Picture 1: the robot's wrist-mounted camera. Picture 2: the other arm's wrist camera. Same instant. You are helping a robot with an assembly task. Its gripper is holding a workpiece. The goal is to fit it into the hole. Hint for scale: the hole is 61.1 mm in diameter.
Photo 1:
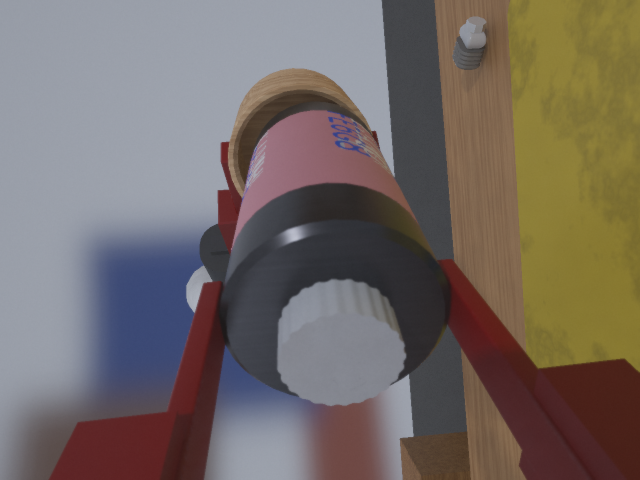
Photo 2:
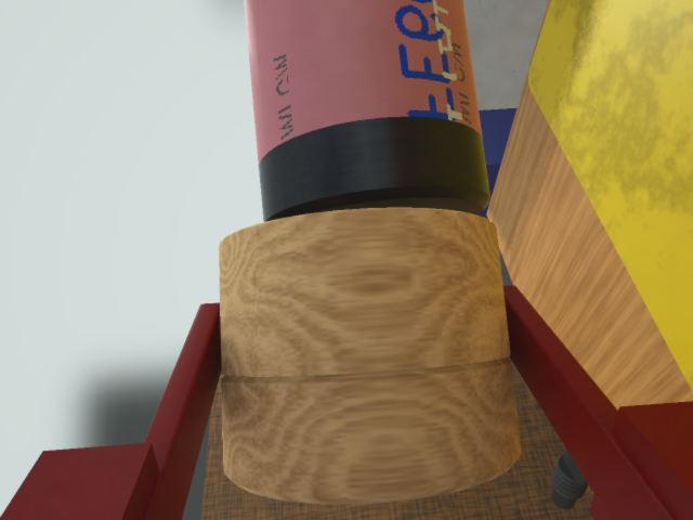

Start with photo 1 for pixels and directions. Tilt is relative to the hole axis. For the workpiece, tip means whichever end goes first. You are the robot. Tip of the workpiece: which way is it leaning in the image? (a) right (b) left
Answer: a

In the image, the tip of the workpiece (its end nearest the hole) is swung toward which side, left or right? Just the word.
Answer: right

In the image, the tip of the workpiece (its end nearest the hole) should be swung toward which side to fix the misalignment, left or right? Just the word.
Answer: left

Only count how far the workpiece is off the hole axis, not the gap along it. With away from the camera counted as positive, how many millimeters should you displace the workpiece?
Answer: -1 mm

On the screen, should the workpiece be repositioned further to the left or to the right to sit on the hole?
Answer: It should be repositioned further to the left.

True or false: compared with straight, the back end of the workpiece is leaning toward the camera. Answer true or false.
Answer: false

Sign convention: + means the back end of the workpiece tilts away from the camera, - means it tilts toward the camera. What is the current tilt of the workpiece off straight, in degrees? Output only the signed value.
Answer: +1.7

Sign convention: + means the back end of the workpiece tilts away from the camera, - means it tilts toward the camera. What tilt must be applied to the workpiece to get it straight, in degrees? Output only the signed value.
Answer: -1.7
